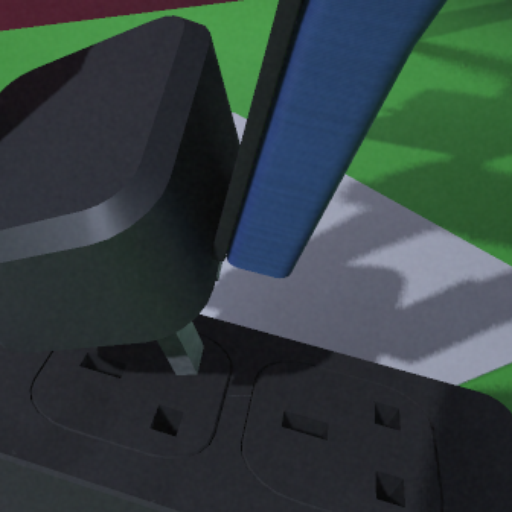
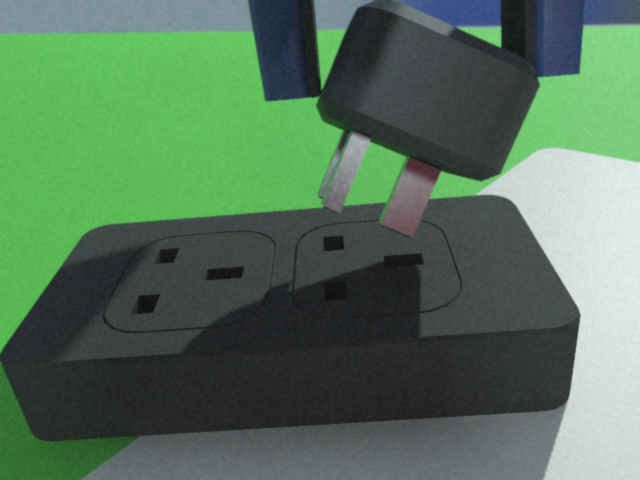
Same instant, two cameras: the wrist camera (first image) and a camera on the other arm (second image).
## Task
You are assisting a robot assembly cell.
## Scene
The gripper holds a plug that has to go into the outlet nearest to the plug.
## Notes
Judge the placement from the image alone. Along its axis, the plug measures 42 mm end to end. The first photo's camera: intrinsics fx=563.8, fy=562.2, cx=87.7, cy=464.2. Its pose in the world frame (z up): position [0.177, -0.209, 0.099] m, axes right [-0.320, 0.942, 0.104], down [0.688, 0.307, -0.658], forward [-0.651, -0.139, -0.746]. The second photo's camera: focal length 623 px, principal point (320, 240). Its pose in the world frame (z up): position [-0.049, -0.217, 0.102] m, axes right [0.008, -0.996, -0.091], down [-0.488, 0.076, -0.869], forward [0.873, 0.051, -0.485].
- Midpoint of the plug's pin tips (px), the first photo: (156, 320)
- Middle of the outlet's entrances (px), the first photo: (136, 374)
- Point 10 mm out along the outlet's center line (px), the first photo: (144, 336)
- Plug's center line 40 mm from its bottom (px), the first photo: (59, 142)
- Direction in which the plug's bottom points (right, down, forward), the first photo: [0.45, 0.46, 0.77]
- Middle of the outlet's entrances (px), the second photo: (372, 262)
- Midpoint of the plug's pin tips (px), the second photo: (364, 219)
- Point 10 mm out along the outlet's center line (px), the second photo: (370, 226)
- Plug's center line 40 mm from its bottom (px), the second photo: (434, 53)
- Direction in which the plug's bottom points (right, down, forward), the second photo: [-0.38, 0.92, 0.14]
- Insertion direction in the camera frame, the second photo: [0.09, 0.87, 0.49]
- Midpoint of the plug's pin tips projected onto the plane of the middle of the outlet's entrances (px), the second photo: (367, 267)
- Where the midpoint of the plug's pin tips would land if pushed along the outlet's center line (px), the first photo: (144, 371)
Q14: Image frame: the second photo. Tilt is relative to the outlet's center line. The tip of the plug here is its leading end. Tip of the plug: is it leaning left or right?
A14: Left.
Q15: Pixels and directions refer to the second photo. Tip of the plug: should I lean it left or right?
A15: Right.
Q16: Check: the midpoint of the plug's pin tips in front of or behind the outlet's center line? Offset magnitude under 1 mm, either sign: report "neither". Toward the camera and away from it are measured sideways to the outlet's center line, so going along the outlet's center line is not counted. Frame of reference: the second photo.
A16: In front
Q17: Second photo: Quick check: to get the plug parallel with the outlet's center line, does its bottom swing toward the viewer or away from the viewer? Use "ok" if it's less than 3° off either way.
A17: Away
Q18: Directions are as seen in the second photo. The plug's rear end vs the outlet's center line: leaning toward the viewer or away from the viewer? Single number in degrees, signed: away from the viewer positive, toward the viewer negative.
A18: 23
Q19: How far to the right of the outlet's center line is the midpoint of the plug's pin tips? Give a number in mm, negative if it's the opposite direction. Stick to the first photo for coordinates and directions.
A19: 1.6
